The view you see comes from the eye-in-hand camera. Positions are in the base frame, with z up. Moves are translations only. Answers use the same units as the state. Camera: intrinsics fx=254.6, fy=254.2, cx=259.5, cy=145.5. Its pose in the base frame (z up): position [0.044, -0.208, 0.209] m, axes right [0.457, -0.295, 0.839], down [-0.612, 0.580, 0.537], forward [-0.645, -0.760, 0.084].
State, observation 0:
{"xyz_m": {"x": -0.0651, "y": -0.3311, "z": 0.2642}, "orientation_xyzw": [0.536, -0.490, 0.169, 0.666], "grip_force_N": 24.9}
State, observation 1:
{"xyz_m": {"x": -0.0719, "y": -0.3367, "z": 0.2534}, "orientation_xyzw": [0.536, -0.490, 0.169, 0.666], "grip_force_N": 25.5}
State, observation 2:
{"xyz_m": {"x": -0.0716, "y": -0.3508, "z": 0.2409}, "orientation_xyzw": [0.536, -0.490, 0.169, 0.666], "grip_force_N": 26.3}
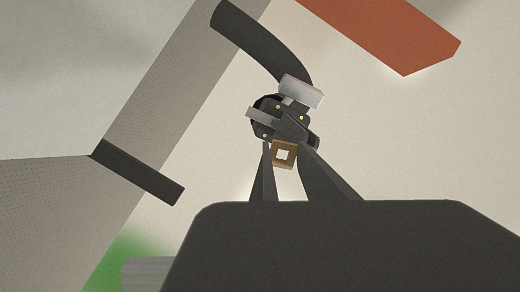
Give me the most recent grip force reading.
26.3 N
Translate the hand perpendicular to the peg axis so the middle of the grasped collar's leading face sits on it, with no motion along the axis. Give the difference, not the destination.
{"x": 0.0091, "y": -0.0084, "z": 0.0221}
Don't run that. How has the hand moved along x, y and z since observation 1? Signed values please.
{"x": 0.0003, "y": -0.0141, "z": -0.0125}
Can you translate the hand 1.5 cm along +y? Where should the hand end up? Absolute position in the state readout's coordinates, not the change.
{"x": -0.0716, "y": -0.3358, "z": 0.2409}
